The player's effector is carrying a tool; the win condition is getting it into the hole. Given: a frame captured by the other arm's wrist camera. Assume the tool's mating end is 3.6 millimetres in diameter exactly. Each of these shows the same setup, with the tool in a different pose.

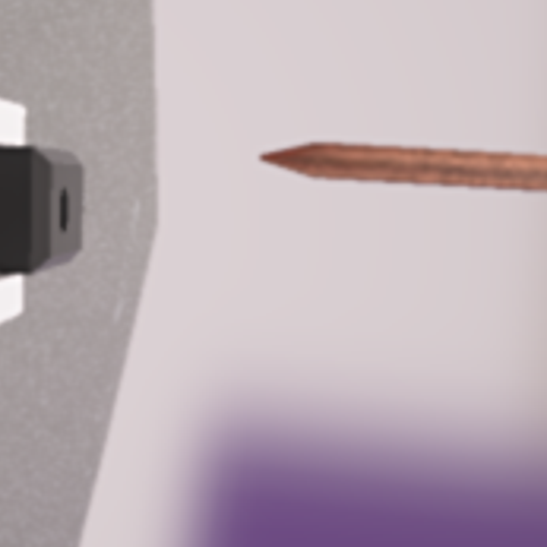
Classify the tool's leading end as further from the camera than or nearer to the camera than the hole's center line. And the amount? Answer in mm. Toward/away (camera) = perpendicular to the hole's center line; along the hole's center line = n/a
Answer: 0.4 mm nearer
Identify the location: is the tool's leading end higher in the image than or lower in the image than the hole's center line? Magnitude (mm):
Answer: 5.5 mm higher
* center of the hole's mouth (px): (63,210)

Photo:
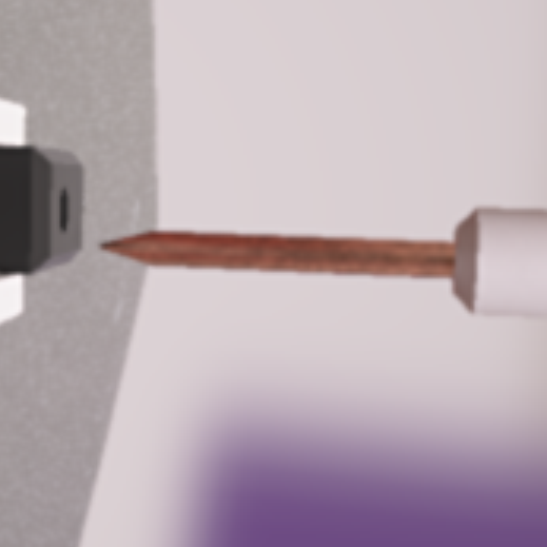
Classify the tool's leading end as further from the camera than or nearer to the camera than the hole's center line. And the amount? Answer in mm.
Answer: 0.5 mm further
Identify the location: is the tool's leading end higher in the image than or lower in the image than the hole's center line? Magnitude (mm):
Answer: 3.6 mm lower
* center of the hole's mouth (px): (63,210)

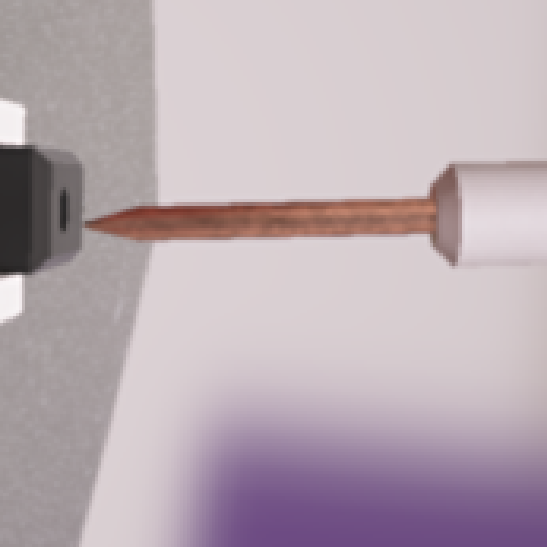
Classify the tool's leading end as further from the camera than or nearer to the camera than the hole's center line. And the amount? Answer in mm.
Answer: 0.3 mm further
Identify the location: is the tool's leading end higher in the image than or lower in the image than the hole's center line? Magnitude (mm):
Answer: 1.5 mm lower
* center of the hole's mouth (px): (63,210)
